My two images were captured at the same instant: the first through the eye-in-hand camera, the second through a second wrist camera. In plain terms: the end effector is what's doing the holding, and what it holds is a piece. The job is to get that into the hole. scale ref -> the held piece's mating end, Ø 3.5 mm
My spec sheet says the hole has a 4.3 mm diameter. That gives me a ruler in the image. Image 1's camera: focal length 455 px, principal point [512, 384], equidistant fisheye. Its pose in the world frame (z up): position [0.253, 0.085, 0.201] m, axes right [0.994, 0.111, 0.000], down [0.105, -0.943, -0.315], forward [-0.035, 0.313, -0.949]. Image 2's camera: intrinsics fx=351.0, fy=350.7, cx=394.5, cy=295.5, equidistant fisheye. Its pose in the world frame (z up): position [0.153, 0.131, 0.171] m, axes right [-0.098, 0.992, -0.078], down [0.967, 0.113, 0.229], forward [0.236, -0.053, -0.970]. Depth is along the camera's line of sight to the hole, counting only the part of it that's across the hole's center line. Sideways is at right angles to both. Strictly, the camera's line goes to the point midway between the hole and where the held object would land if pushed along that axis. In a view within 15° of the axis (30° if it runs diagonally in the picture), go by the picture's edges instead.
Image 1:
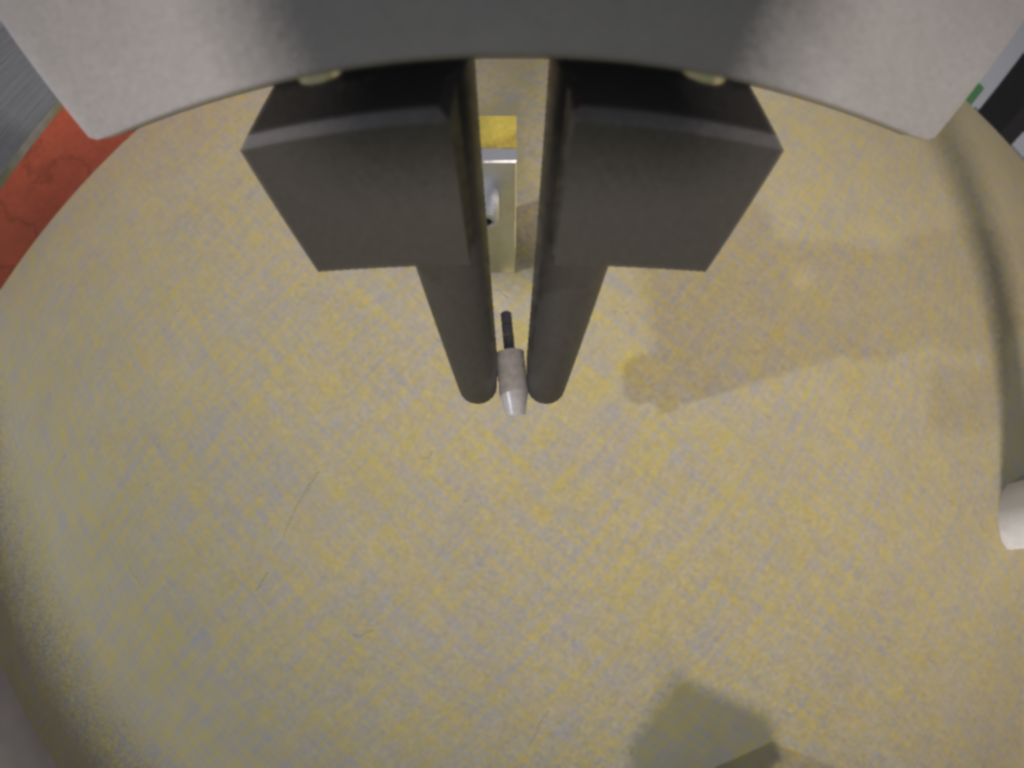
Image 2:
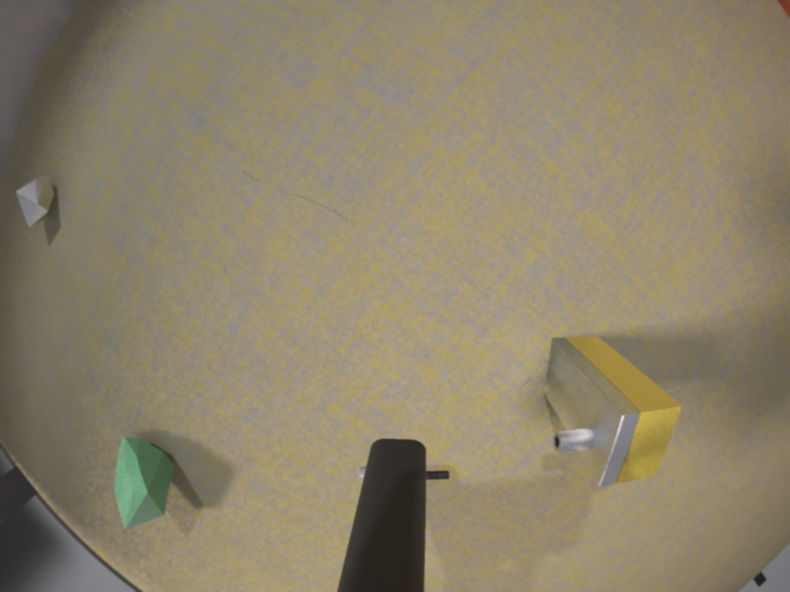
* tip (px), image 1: [505, 312]
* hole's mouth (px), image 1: [487, 221]
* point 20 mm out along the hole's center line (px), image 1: [485, 264]
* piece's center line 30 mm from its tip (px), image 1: [514, 402]
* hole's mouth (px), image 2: [556, 441]
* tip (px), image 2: [449, 474]
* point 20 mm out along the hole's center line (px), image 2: [509, 445]
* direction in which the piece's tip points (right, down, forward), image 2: [0.98, -0.07, -0.17]
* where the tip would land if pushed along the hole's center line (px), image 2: [558, 468]
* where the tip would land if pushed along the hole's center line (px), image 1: [506, 208]
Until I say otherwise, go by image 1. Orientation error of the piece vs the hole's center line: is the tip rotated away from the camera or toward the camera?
toward
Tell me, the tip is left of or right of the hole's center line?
right
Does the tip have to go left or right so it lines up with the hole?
left
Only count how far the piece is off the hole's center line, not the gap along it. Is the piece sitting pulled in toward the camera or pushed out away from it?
Pulled in toward the camera, 8.2 mm.
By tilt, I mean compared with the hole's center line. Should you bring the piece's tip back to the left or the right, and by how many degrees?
The right, 6°
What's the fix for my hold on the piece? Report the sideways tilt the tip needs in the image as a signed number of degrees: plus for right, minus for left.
6°
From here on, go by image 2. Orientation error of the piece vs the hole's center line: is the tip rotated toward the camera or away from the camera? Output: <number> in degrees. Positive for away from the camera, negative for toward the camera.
-6
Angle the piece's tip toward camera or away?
away
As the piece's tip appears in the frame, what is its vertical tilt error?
Tip tilted up
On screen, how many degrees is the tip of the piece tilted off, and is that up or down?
2°, up
